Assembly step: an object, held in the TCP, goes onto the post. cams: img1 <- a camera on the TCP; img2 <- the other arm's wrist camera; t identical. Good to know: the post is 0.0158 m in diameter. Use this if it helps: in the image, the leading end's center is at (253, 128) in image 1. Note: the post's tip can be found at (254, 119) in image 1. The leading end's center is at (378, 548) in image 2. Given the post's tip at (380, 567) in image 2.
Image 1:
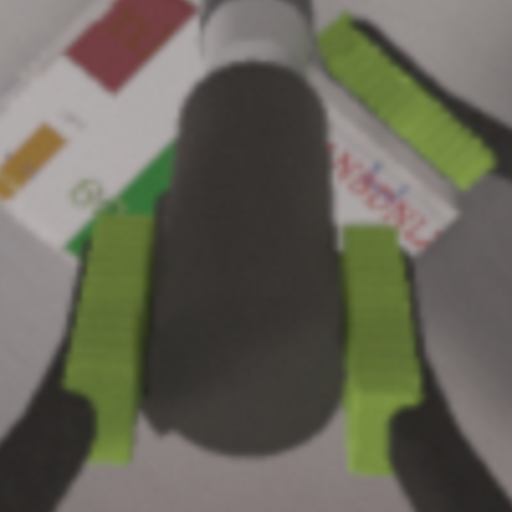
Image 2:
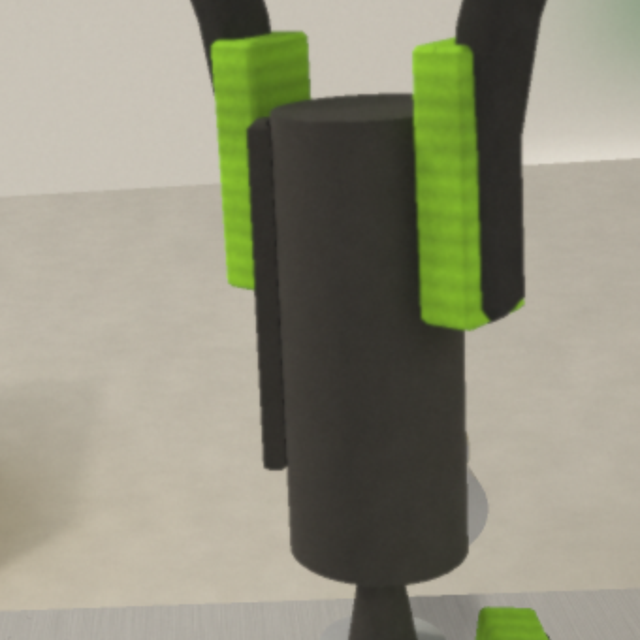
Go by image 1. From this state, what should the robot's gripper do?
It's lined up and straight, so push it straight on.
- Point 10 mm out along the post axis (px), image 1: (253, 157)
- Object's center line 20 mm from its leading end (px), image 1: (250, 210)
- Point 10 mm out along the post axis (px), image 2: (377, 484)
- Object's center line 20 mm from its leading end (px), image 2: (372, 378)
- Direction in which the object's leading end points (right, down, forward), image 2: [0.08, 0.97, 0.22]
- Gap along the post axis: 2 mm
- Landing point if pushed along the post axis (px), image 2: (379, 567)
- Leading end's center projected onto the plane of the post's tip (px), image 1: (253, 119)
